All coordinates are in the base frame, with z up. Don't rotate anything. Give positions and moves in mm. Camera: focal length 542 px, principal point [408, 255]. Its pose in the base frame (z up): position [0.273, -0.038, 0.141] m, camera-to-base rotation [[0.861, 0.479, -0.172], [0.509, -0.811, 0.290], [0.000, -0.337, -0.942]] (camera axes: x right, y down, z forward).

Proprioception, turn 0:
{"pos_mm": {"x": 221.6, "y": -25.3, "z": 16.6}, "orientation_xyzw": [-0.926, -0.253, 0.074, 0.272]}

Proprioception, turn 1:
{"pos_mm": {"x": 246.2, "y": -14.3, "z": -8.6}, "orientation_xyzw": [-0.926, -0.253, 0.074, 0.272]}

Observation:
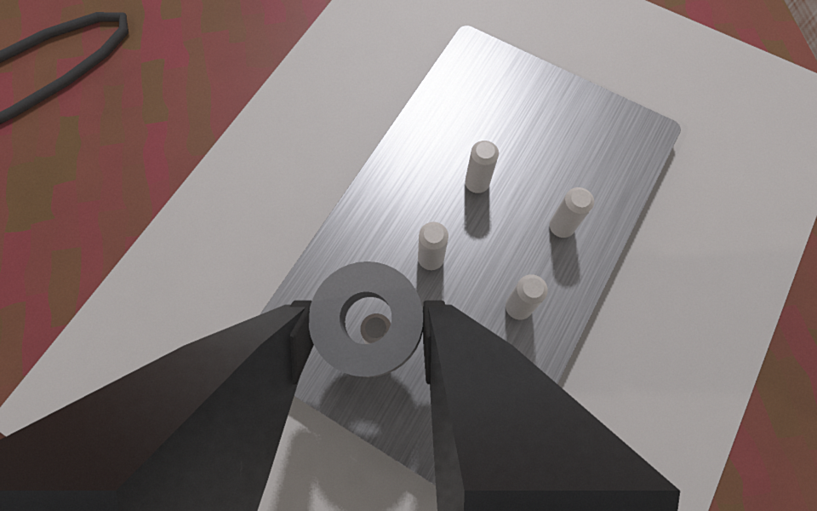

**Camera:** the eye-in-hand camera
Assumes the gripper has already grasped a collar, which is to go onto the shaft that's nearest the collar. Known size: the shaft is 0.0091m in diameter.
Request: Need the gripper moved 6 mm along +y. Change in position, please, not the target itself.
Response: {"x": 0.0, "y": 6.0, "z": 0.0}

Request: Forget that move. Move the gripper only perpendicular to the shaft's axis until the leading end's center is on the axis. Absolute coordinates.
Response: {"x": 247.9, "y": -14.3, "z": -8.6}

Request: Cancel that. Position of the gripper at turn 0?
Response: {"x": 221.6, "y": -25.3, "z": 16.6}
